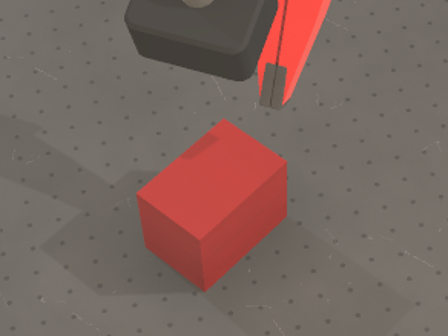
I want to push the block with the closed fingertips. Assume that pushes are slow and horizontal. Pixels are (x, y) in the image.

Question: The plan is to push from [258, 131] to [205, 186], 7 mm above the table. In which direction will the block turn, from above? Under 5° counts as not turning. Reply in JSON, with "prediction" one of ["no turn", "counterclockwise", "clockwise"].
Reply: {"prediction": "counterclockwise"}
